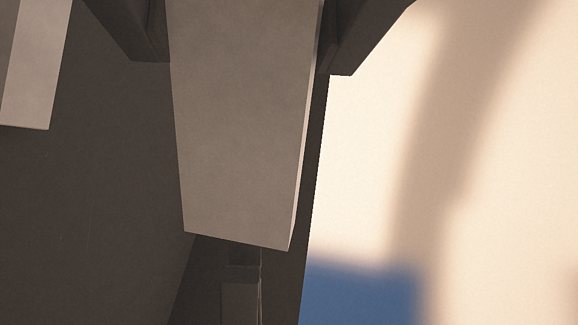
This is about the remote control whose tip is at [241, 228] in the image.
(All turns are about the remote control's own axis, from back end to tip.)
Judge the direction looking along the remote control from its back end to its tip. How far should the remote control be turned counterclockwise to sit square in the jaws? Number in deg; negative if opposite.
16

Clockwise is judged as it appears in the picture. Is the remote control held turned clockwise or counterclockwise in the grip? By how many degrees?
clockwise, 16 degrees

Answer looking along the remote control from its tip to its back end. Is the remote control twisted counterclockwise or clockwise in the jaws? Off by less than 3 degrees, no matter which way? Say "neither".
counterclockwise

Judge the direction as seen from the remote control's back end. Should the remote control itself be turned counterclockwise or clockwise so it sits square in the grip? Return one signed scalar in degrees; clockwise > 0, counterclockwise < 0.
-16
